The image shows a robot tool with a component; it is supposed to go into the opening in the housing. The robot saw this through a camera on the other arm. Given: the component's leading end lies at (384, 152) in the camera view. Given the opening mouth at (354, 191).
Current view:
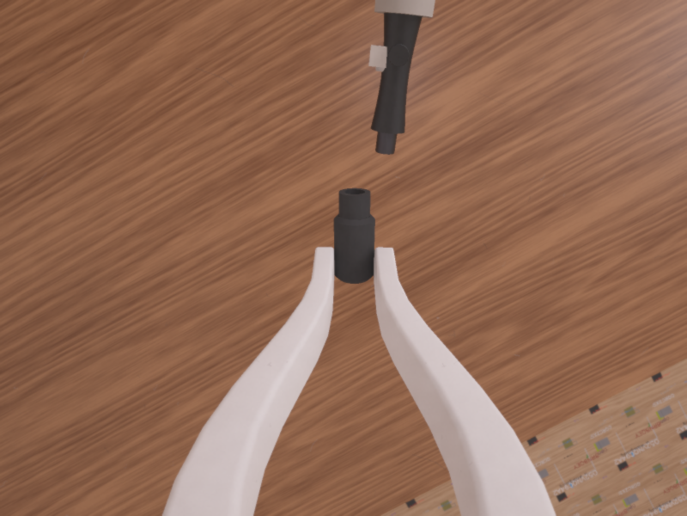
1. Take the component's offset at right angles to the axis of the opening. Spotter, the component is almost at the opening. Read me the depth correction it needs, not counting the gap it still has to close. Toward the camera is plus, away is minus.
-2.6 mm
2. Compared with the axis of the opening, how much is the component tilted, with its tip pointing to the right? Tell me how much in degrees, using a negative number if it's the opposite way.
-6
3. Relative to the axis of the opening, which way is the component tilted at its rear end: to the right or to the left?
right
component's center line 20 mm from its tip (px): (395, 71)
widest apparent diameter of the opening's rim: 21 px
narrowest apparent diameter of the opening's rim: 5 px
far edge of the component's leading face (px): (384, 149)
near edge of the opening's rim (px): (354, 194)
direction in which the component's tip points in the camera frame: [-0.09, 0.89, 0.45]
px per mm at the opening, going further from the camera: 0.9
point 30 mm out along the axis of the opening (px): (355, 77)
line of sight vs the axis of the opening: 76°
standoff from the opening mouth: 11.5 mm
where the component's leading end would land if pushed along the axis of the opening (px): (383, 194)
